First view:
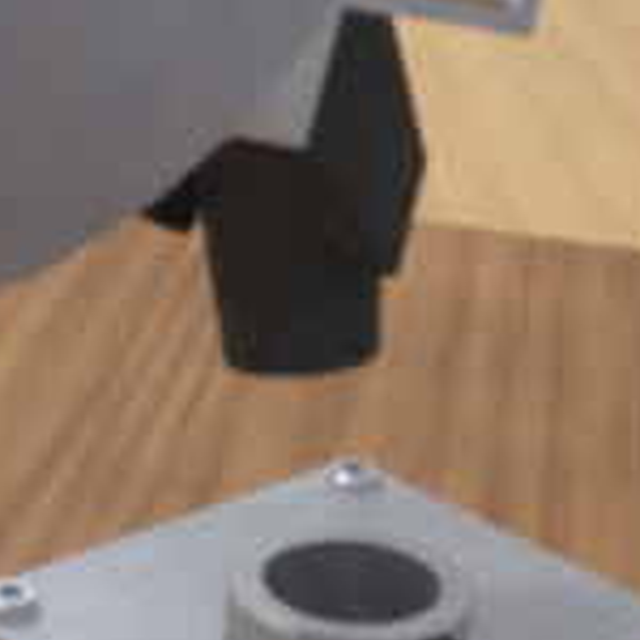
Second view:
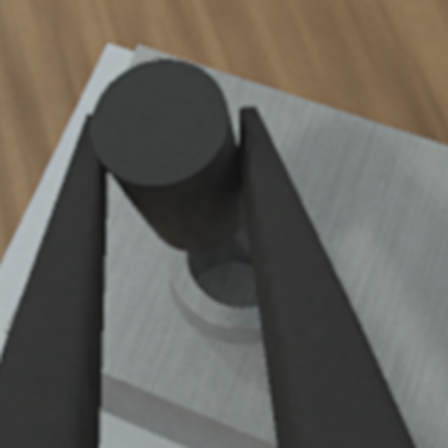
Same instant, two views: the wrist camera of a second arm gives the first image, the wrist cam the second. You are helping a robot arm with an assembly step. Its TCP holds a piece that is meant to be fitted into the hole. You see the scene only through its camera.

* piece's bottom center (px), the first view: (302, 352)
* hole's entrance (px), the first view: (351, 581)
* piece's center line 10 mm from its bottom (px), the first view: (295, 261)
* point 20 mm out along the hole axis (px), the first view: (368, 413)
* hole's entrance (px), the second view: (240, 255)
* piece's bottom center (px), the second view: (196, 204)
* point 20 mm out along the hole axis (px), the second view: (243, 214)
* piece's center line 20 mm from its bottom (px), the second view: (173, 153)
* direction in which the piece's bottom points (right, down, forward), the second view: [0.27, 0.51, 0.82]
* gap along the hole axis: 25.2 mm
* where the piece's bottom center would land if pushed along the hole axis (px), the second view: (197, 257)
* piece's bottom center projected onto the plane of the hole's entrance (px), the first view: (283, 564)
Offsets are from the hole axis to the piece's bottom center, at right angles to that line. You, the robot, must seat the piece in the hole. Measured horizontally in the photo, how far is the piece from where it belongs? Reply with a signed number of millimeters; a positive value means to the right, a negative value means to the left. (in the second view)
-7.9 mm
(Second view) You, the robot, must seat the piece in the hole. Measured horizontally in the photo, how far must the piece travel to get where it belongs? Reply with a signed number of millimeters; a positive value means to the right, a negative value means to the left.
+7.9 mm
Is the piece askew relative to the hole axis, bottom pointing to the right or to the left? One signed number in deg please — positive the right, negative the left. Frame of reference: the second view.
10
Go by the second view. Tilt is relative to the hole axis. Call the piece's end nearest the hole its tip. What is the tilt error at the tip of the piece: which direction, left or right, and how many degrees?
Right, 10°
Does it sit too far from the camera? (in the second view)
No.
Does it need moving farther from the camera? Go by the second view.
Yes.
